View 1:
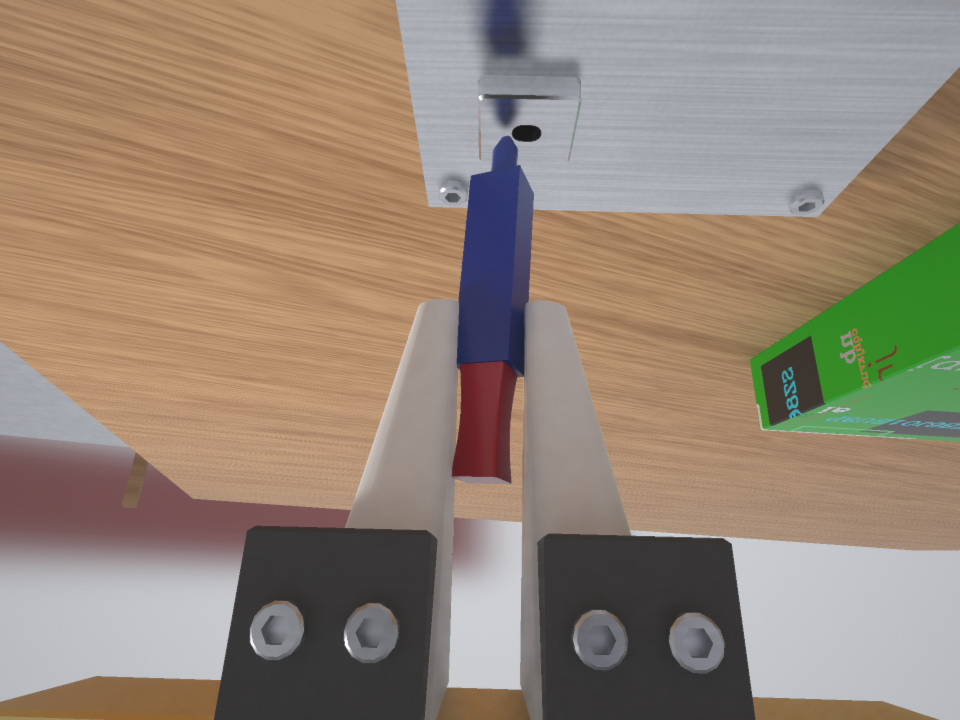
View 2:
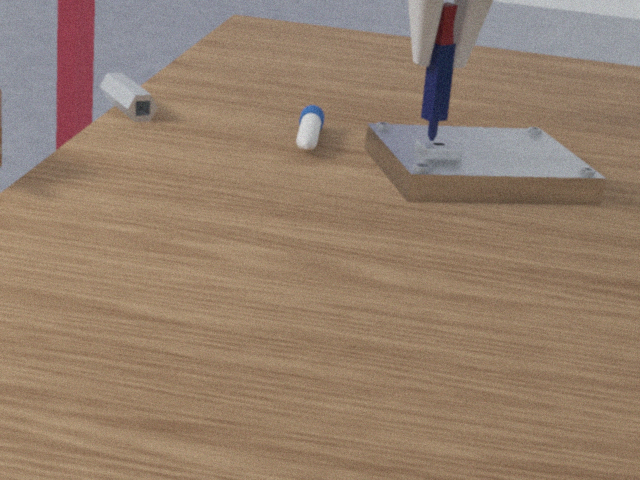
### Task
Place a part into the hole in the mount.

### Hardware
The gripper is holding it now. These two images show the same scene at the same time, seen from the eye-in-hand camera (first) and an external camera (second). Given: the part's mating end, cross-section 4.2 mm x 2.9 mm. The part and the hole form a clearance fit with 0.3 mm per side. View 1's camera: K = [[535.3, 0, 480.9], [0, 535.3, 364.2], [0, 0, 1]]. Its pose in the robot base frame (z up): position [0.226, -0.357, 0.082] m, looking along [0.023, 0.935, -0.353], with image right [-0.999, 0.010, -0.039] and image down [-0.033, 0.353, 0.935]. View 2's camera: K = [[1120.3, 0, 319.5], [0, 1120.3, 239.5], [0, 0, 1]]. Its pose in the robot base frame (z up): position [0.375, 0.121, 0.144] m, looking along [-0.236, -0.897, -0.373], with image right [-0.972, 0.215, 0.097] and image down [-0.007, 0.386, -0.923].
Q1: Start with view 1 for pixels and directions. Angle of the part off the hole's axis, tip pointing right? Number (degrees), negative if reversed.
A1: +2.1

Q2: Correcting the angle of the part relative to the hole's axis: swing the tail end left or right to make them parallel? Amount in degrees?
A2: 2.1° right

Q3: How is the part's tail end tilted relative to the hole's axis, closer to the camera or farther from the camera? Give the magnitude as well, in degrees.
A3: 1.1° farther

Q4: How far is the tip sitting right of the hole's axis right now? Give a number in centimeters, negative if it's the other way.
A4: -0.33

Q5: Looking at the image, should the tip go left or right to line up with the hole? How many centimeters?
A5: 0.33 cm right

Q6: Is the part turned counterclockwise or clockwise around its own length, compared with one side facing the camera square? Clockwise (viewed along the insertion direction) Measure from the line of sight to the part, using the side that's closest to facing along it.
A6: Counterclockwise

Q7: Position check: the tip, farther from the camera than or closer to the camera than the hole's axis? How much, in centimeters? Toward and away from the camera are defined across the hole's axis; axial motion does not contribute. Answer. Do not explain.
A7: 0.04 cm closer

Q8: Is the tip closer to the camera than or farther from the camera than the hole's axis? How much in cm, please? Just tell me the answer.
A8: 0.04 cm closer

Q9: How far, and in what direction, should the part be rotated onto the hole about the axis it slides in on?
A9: 21.9 degrees clockwise

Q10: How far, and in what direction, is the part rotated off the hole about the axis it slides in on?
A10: 21.9 degrees counterclockwise

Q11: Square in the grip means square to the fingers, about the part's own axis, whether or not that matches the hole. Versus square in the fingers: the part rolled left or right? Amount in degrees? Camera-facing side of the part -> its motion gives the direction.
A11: 21.9° left

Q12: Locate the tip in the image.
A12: x=506, y=138

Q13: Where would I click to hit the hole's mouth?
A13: x=526, y=133

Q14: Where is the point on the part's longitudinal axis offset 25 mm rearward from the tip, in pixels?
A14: x=496, y=275

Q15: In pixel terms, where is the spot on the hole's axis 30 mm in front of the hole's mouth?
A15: x=524, y=297

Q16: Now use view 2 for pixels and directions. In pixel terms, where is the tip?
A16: x=431, y=140

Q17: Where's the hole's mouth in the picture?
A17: x=439, y=144

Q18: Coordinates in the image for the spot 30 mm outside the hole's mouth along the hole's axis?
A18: x=449, y=71

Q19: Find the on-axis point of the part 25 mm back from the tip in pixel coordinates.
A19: x=438, y=79

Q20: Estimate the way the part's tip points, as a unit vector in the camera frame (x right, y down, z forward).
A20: [-0.07, 0.91, 0.40]

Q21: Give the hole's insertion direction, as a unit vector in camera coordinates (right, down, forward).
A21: [-0.10, 0.92, 0.37]

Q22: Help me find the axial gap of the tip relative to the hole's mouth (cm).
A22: 0.14

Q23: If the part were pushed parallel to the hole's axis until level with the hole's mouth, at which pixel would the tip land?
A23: x=431, y=143

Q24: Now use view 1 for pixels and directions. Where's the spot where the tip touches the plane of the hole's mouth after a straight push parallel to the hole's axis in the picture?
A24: x=506, y=132
